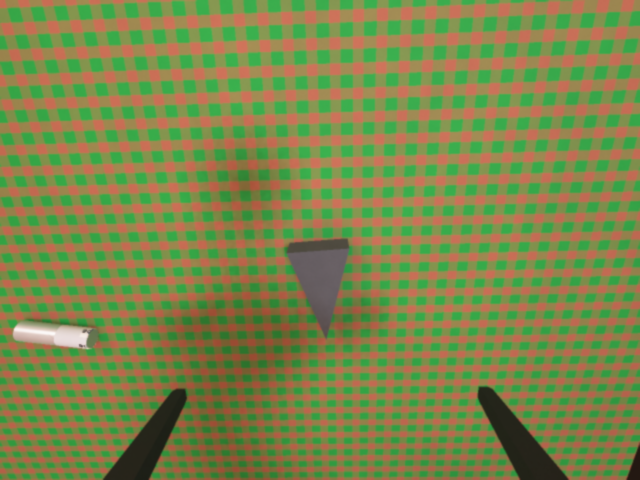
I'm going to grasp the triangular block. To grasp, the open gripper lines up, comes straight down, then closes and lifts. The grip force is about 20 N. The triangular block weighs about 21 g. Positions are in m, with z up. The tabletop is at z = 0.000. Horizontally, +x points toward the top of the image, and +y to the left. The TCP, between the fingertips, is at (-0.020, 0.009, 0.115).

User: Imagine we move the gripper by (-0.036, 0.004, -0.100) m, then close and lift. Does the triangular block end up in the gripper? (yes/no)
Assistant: yes
